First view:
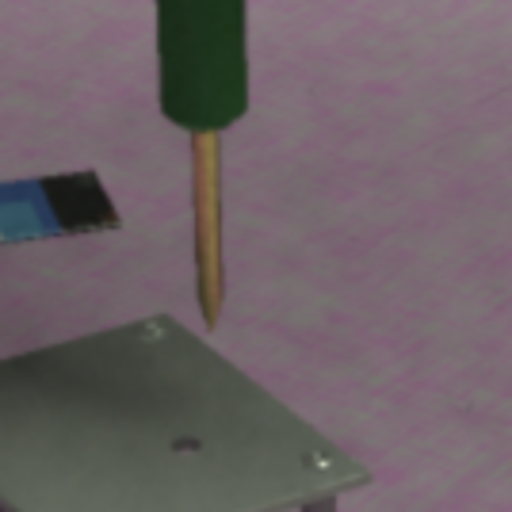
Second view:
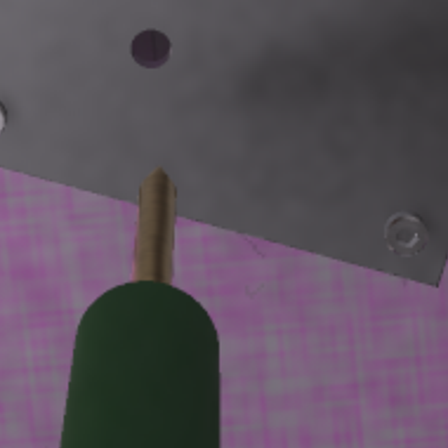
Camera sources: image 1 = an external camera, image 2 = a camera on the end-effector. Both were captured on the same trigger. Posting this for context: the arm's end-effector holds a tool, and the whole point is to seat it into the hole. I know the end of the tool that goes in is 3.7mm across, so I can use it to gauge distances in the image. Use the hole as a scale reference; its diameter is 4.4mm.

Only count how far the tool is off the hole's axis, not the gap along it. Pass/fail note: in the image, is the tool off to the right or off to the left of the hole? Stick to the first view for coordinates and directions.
Off to the right
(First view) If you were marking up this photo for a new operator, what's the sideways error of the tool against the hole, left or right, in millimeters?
Right, 4.3 mm
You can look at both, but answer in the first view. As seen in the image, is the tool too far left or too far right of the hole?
Too far right
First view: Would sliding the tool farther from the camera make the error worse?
Yes
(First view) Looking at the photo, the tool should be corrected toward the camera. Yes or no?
Yes
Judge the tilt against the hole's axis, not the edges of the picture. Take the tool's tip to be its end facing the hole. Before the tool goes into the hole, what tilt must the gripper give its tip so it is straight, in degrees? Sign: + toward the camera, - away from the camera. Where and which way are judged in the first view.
+2°
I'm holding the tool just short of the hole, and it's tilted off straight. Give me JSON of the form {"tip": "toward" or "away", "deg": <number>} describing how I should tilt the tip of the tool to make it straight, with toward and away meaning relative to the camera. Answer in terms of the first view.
{"tip": "toward", "deg": 2}
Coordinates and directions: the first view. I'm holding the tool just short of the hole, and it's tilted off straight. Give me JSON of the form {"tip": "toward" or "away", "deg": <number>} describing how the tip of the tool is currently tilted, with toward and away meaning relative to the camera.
{"tip": "away", "deg": 2}
